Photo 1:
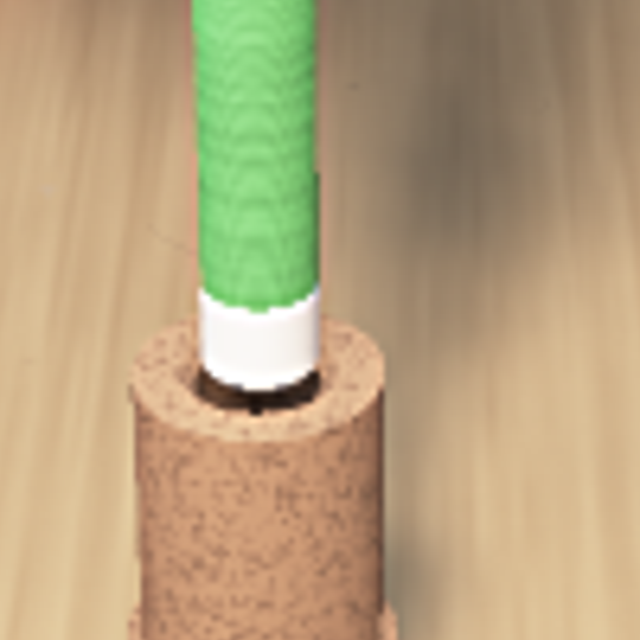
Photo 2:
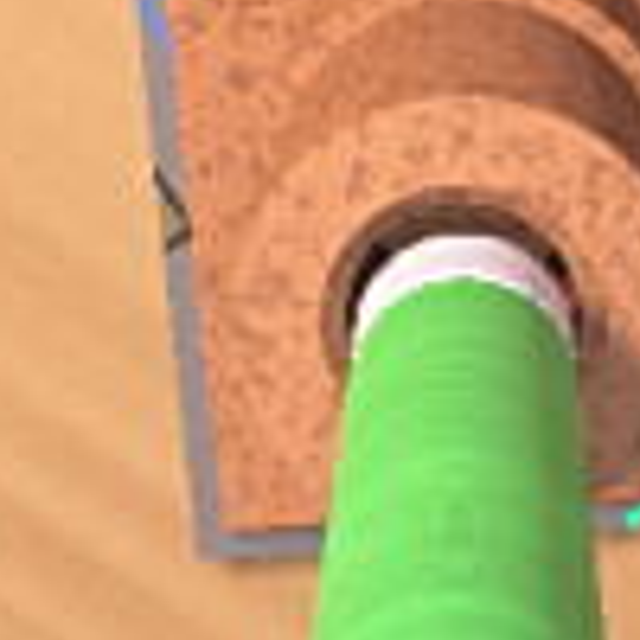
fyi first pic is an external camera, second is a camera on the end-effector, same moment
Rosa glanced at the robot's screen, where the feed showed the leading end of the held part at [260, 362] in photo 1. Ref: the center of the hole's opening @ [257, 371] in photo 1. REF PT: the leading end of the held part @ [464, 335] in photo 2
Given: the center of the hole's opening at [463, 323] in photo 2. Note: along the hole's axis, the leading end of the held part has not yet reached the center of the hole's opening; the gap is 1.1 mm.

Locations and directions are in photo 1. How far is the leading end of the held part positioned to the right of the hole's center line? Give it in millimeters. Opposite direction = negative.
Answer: 0.4
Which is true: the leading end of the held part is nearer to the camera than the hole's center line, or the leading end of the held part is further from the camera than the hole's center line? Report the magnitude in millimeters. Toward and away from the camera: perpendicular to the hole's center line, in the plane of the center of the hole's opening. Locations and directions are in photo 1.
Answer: Further, 0.3 mm
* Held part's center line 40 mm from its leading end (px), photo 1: [256, 73]
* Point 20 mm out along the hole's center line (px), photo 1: [255, 232]
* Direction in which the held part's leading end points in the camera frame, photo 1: [0.04, 0.80, 0.60]
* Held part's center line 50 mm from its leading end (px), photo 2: [459, 598]
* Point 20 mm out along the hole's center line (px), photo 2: [459, 410]
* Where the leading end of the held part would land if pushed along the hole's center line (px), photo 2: [464, 330]
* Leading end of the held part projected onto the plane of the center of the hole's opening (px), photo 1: [260, 370]
